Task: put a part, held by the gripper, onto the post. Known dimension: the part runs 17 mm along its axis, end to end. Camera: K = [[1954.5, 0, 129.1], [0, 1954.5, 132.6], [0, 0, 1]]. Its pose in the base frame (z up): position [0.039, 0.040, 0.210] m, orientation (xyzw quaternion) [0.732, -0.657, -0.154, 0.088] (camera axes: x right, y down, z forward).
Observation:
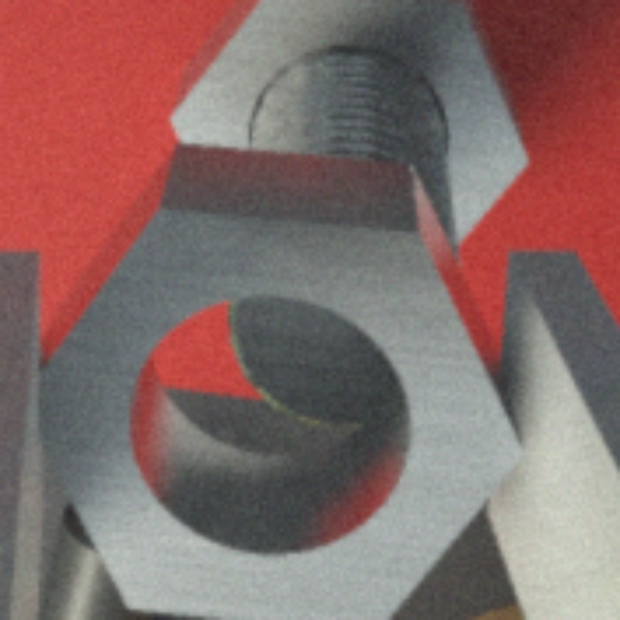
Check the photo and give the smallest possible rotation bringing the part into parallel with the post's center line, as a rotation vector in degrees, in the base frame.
[0, -3, 0]

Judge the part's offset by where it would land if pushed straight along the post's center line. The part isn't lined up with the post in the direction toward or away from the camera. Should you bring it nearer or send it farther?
Nearer

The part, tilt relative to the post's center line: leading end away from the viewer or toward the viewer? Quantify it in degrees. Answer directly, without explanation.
away, 3.3°

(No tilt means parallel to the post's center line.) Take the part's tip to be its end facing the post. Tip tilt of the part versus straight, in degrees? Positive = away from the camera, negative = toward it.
+3.3°

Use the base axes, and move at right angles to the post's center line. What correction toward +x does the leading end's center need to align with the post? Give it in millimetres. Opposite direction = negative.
1

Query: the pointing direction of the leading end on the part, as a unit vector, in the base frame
[-0.06, 0.00, -1.00]

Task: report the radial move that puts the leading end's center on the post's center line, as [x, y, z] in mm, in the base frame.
[1.5, -5.5, 0.0]

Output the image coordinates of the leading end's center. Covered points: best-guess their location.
(276, 339)

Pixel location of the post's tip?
(345, 326)

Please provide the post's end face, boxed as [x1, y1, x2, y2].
[234, 223, 458, 425]

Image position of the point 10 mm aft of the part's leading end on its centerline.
(272, 389)

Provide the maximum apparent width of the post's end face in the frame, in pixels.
224 px

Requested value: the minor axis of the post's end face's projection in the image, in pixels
201 px

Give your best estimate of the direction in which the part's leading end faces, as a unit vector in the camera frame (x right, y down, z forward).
[0.10, -0.28, 0.96]

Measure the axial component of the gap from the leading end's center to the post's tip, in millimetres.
1 mm

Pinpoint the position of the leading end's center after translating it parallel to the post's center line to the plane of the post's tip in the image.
(276, 334)
